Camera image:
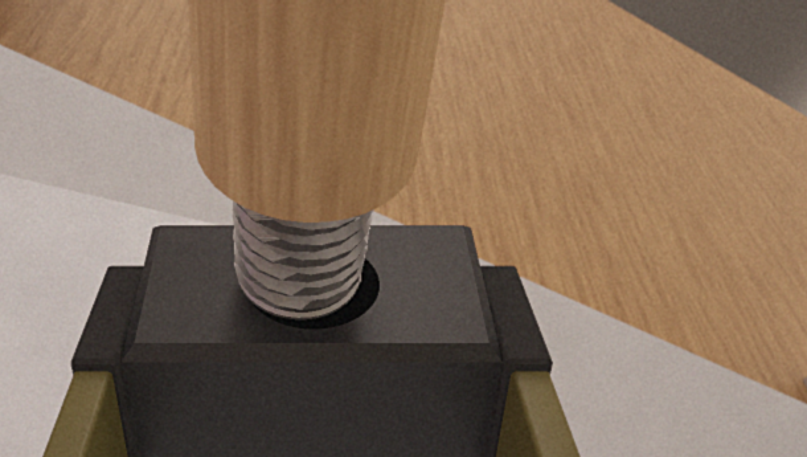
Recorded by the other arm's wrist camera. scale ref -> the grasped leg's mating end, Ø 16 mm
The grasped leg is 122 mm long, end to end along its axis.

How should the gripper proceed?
Swing the grasped leg's back end 3 degrees left and 10 degrees to the far side, pivoting on its leading end. Move the grasped leg 1.8 mm right. Then push it straight in.

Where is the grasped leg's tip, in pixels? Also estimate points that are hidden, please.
(298, 272)

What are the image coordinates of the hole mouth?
(313, 282)

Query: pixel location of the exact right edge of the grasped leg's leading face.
(356, 273)

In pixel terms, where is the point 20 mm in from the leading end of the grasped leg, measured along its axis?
(306, 148)

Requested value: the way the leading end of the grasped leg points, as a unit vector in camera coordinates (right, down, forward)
[-0.06, 0.60, 0.80]

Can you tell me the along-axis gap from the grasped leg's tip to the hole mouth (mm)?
1.4

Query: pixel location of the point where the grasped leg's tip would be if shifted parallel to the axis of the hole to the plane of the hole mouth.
(298, 280)

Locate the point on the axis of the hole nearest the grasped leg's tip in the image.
(313, 274)

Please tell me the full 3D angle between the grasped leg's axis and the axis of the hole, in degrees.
10
